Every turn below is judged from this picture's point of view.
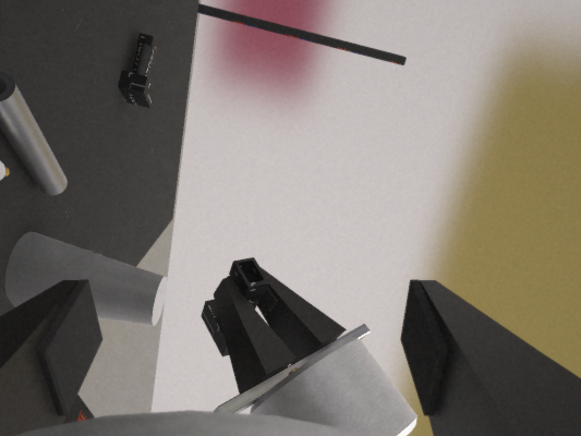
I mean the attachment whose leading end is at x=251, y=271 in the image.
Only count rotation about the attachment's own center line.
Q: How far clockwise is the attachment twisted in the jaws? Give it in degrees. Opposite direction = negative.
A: 12
